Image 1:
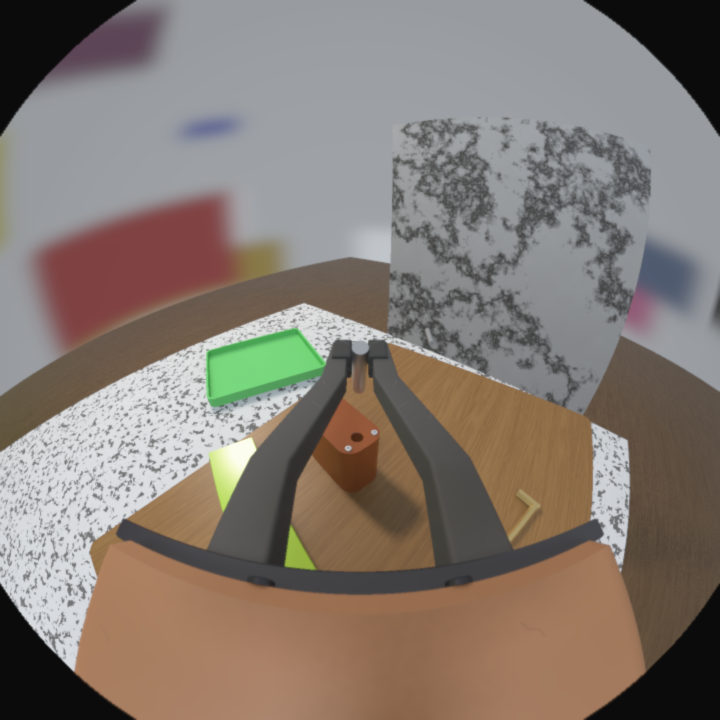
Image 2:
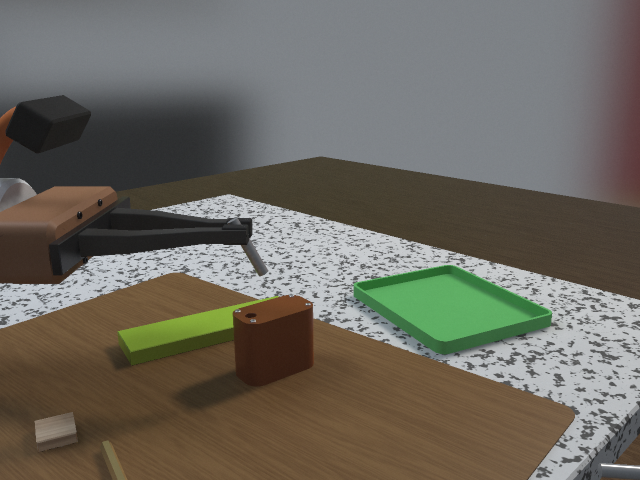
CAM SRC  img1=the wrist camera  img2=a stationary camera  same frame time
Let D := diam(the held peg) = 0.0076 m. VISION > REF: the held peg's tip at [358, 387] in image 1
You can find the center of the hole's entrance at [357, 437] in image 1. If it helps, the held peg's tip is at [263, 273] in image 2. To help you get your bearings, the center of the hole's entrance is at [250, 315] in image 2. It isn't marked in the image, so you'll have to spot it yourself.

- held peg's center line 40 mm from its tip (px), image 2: [234, 223]
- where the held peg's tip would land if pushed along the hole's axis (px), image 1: [359, 425]

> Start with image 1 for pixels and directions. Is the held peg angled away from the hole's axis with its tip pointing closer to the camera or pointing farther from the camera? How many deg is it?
farther, 27°

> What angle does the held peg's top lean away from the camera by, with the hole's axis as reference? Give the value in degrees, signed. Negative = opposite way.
-27
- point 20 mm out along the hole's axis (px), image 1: [356, 414]
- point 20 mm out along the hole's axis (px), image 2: [249, 288]
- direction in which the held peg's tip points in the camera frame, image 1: [-0.02, 0.51, 0.86]
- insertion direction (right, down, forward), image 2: [0.01, 0.96, 0.30]
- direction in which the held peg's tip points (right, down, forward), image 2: [0.47, 0.85, 0.26]
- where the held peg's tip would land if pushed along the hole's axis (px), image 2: [265, 316]

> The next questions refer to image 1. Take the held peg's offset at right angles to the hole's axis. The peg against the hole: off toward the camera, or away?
away
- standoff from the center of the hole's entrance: 32 mm
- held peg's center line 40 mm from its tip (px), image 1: [360, 350]
